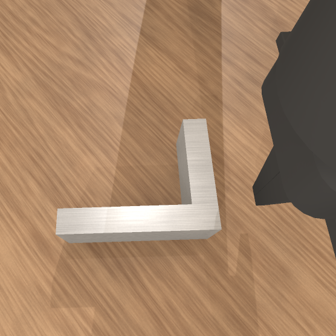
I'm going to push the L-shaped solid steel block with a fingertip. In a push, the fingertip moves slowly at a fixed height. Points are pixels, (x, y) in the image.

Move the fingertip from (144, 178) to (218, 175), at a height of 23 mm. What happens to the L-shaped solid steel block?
It slides, and turns clockwise by about 5° (seen from above).

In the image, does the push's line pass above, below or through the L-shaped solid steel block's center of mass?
Above it

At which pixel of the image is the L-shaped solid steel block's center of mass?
(160, 202)

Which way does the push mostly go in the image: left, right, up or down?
right
